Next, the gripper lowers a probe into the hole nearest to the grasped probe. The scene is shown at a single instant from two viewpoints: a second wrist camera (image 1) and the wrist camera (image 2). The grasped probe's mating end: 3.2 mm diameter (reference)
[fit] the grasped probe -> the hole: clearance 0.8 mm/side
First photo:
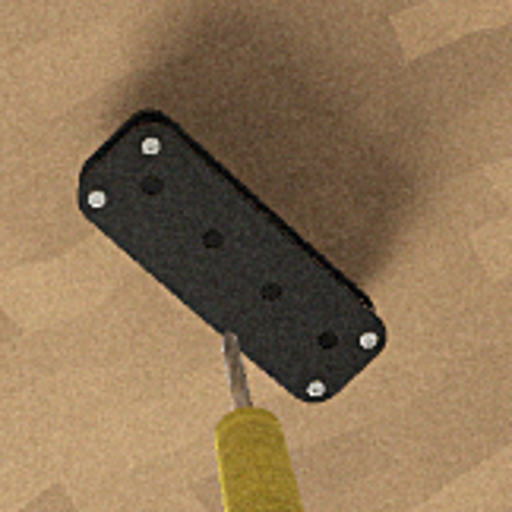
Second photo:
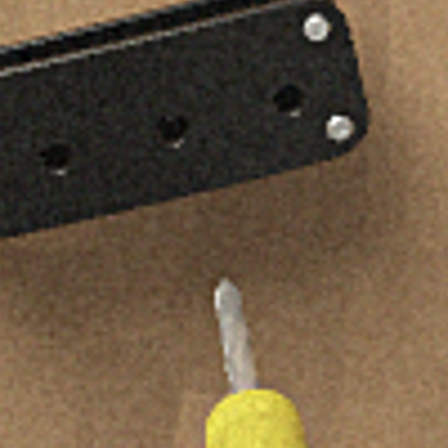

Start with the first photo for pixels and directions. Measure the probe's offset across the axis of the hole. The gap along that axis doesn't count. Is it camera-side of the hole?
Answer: Yes.
